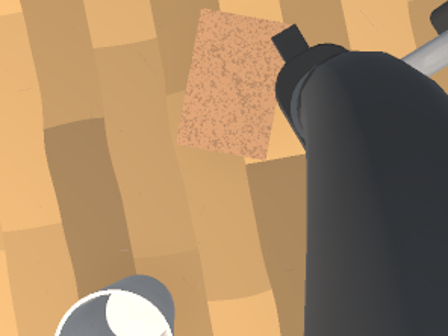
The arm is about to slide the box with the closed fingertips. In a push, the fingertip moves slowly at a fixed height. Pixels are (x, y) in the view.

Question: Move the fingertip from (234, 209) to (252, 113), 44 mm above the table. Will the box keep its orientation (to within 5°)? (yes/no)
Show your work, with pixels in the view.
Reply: In the view, it goes mostly up.
The center of mass is at (237, 86).
The push's line passes right of the center of mass.
Pushing up, right of the center of mass, turns it counterclockwise.
Answer: no
